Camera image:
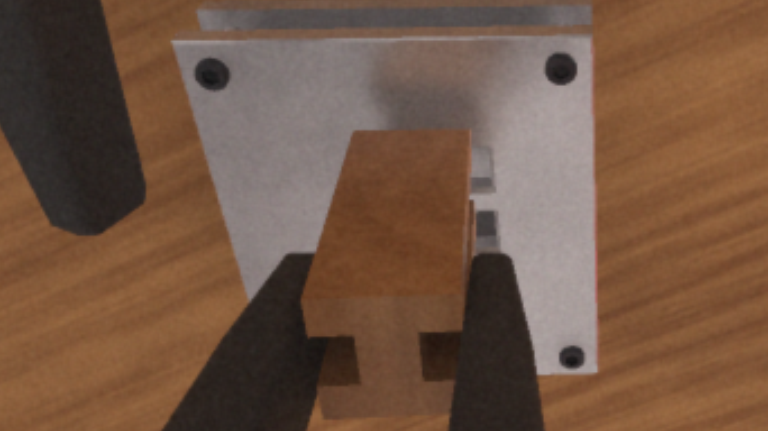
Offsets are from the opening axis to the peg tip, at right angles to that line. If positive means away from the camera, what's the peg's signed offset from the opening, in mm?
-10 mm
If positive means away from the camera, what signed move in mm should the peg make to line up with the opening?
+10 mm
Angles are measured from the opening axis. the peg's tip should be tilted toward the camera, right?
yes
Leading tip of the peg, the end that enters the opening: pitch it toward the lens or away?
Toward the lens
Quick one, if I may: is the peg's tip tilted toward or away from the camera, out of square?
Away
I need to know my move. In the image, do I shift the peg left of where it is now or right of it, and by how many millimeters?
Right of it, 4 mm
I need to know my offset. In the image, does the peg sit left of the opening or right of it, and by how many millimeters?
Left of it, 4 mm
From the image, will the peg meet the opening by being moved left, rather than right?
No
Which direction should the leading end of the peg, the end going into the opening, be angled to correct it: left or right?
right
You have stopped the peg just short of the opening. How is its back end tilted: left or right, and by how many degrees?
Right, 2°
